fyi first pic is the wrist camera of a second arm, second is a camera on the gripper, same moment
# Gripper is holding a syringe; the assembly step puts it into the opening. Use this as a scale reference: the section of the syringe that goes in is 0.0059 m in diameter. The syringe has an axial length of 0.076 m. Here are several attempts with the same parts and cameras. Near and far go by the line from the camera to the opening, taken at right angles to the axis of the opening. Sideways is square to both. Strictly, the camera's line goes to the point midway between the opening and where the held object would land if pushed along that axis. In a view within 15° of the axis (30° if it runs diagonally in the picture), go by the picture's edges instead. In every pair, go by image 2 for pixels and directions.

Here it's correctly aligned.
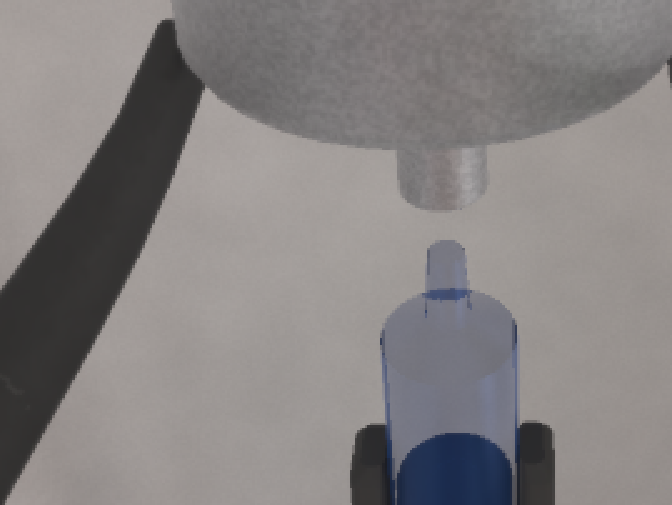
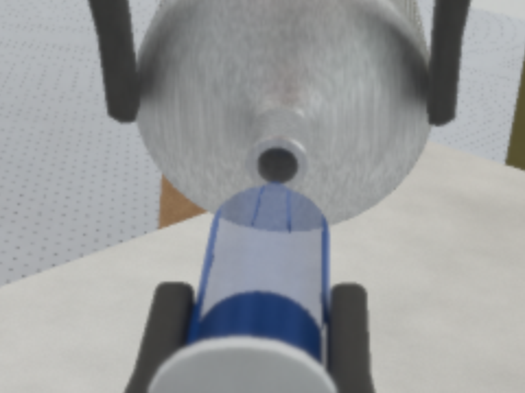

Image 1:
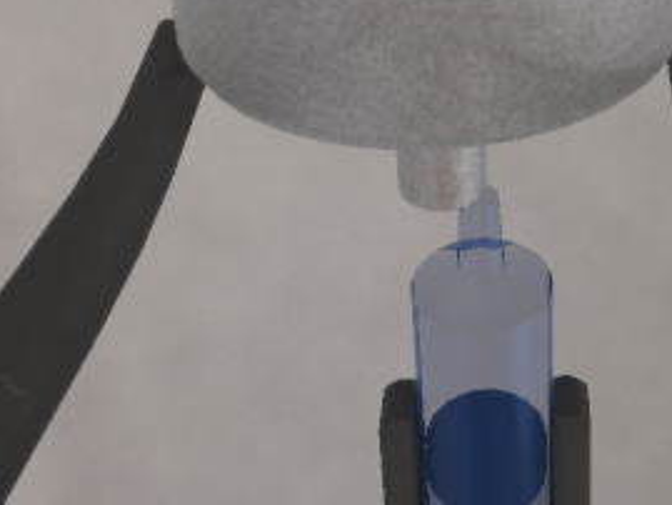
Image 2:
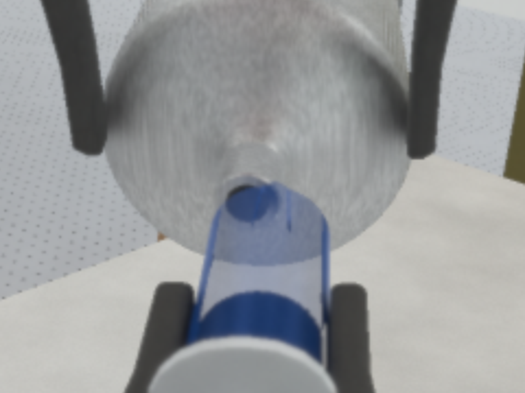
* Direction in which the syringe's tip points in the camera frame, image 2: [0.00, -0.46, 0.89]
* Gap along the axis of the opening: 0 mm

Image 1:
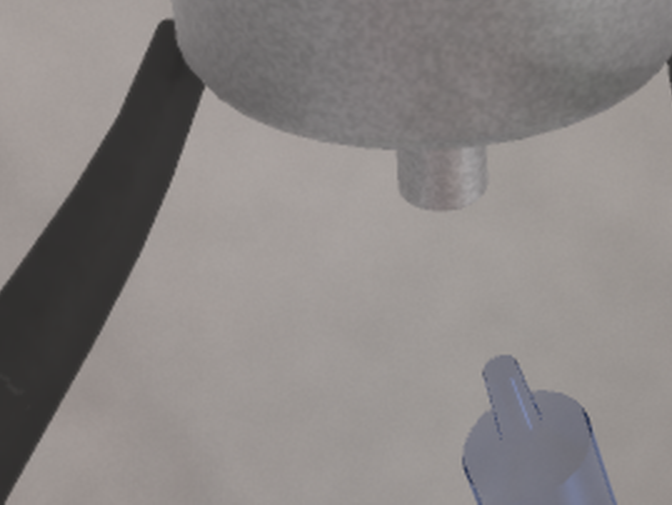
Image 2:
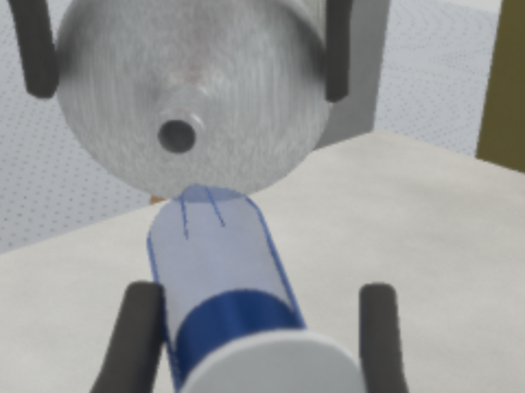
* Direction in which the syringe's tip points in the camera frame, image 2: [-0.25, -0.45, 0.86]
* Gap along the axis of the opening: 26 mm

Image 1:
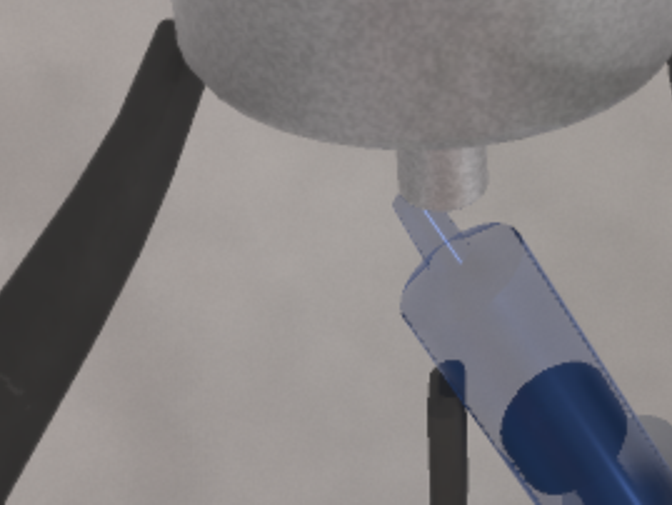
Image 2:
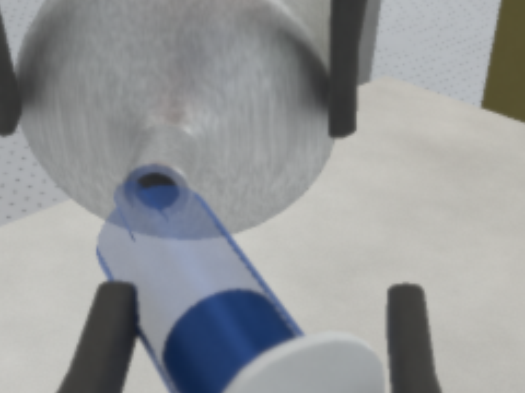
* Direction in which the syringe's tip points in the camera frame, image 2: [-0.46, -0.46, 0.76]
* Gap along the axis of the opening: 1 mm

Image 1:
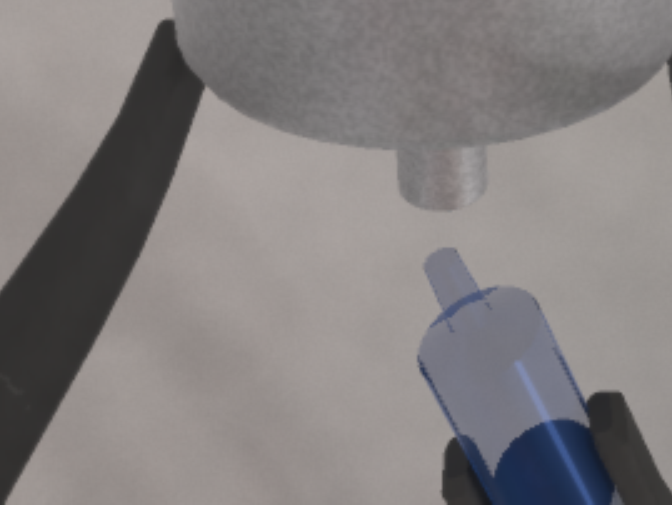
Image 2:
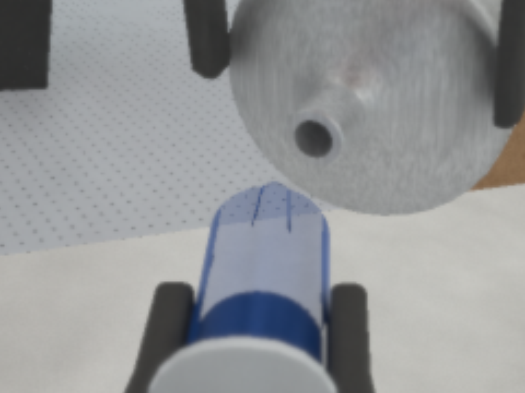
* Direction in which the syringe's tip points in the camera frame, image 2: [0.00, -0.46, 0.89]
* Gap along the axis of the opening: 14 mm

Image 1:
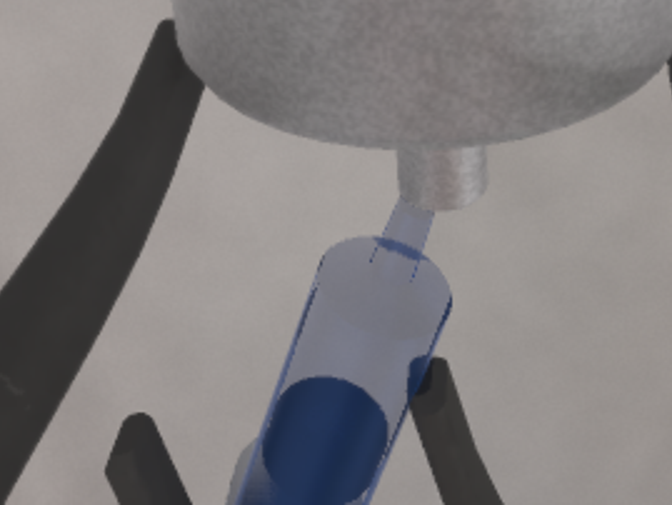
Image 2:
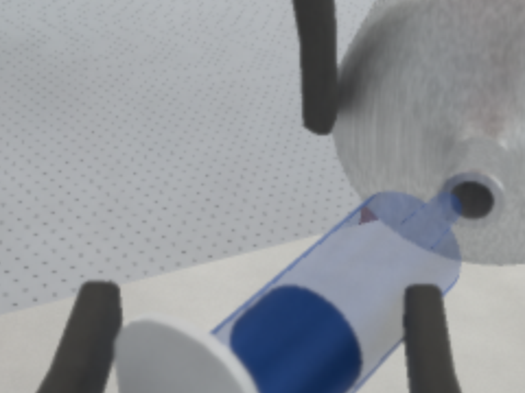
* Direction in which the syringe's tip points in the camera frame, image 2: [0.55, -0.41, 0.73]
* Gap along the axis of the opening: 3 mm
